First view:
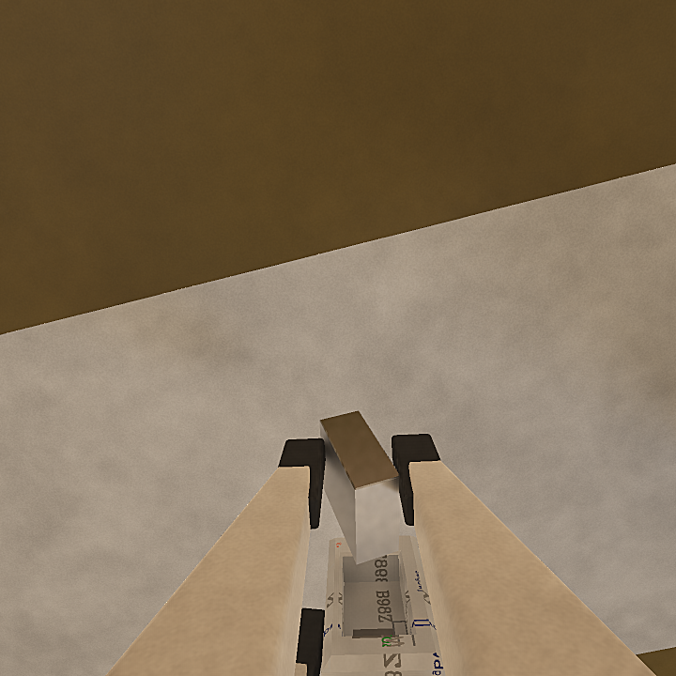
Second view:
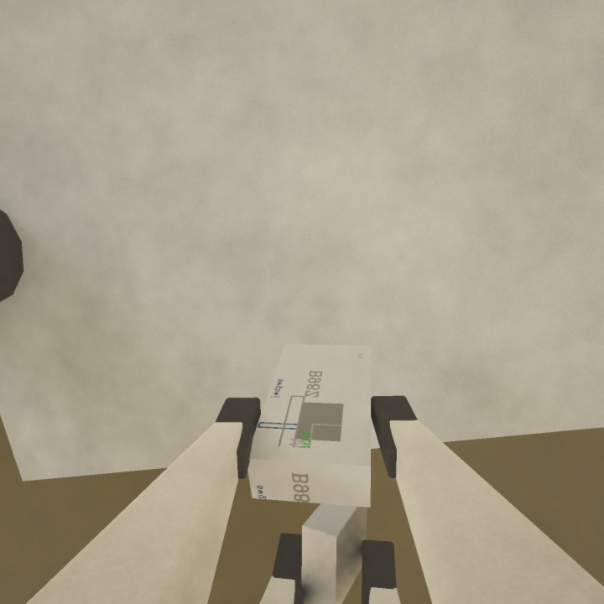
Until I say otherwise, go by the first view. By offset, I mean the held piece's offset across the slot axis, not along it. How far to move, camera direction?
5 mm away from the camera.
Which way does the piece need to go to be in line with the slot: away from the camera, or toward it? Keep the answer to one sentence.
It needs to go away from the camera.
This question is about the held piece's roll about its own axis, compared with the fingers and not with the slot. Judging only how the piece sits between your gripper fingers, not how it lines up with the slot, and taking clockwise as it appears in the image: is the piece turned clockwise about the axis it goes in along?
No
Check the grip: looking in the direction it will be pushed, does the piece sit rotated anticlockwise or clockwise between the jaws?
It sits rotated anticlockwise between the jaws.
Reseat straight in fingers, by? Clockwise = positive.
+19°
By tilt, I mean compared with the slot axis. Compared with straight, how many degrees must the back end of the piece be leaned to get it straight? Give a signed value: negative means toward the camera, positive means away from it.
+19°
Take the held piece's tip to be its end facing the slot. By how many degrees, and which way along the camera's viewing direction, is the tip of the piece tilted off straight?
19° away from the camera
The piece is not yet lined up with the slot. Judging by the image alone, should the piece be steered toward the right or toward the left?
Toward the right
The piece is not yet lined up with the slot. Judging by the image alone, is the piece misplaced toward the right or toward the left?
Toward the left
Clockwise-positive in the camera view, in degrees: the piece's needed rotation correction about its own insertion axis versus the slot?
19°
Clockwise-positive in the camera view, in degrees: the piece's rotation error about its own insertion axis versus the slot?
-19°
